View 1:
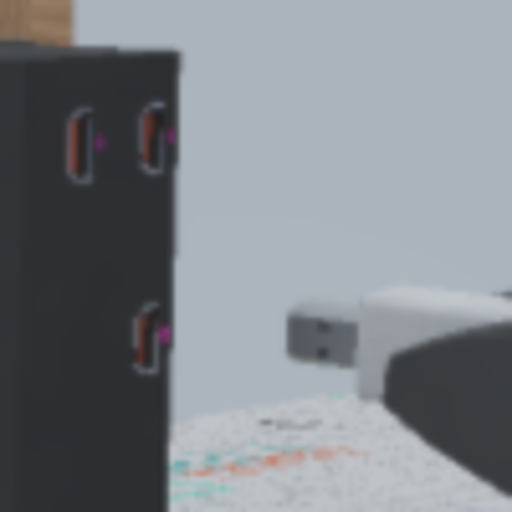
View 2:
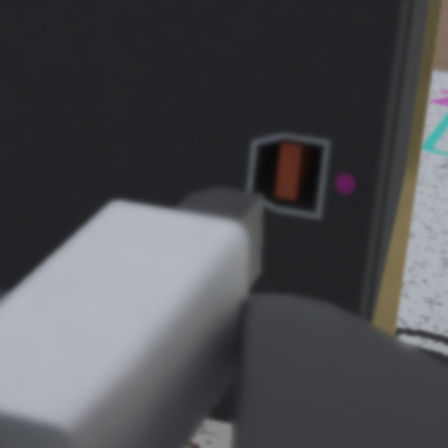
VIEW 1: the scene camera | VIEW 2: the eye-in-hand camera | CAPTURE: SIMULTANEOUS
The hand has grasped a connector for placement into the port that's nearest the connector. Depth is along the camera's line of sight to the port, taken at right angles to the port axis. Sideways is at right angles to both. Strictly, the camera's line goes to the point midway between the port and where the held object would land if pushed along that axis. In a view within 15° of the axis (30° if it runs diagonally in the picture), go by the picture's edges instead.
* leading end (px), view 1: [298, 330]
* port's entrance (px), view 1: [146, 339]
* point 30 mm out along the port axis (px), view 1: [357, 353]
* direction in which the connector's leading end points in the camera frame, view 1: [-0.87, -0.16, 0.46]
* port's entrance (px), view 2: [287, 173]
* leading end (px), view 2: [226, 226]
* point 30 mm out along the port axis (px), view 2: [232, 291]
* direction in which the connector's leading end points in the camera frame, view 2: [0.31, -0.26, 0.92]
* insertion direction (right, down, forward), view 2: [0.16, -0.23, 0.96]
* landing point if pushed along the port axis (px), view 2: [267, 147]
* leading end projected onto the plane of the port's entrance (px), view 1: [140, 321]
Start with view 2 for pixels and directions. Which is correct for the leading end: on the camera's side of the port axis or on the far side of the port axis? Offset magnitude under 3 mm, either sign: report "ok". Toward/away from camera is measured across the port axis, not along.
ok
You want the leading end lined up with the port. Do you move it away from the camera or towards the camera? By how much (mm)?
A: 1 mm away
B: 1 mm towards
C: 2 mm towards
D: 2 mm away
D
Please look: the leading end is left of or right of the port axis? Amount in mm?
left, 3 mm
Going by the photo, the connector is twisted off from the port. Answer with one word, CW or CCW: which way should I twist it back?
CW
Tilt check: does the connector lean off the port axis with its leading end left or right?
right
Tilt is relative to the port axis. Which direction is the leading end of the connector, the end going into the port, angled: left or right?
right
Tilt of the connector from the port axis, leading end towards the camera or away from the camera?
towards
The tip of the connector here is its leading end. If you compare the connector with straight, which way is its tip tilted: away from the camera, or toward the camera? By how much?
Toward the camera, 6 degrees
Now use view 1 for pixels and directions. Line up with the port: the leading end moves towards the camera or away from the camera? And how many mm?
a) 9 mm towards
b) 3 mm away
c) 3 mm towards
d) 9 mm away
b
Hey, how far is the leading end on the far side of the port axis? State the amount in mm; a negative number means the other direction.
-3
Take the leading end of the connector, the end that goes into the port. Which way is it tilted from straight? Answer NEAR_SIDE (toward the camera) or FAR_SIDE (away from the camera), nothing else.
FAR_SIDE
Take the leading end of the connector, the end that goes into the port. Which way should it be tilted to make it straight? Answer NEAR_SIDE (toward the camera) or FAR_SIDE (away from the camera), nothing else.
NEAR_SIDE
